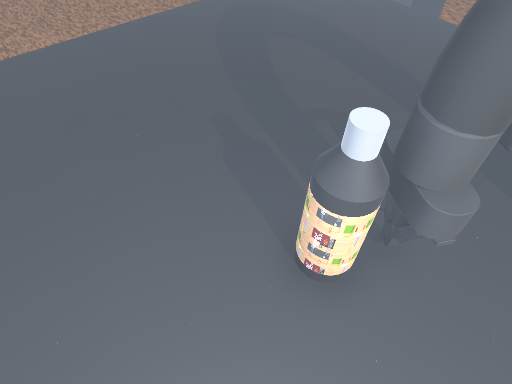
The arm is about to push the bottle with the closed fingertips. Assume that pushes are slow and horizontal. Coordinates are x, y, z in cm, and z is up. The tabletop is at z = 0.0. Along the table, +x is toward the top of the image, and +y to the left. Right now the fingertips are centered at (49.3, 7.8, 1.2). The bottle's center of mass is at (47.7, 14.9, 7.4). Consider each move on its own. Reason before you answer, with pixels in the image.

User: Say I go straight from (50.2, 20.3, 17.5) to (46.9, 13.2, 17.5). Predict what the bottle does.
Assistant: Center of mass: (337, 213)
Path: (289, 100) to (395, 133)
The push is 17.5 cm up, and the edge of the base is 3.0 cm past the center of mass.
Tipping takes table friction over about 0.2, and most tables have more.
Answer: It starts to tip over.

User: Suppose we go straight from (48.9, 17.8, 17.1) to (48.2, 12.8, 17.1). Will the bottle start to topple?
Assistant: Center of mass: (337, 213)
Path: (324, 117) to (393, 125)
The push is 17.1 cm up, and the edge of the base is 3.0 cm past the center of mass.
Tipping takes table friction over about 0.2, and most tables have more.
Answer: Yes.
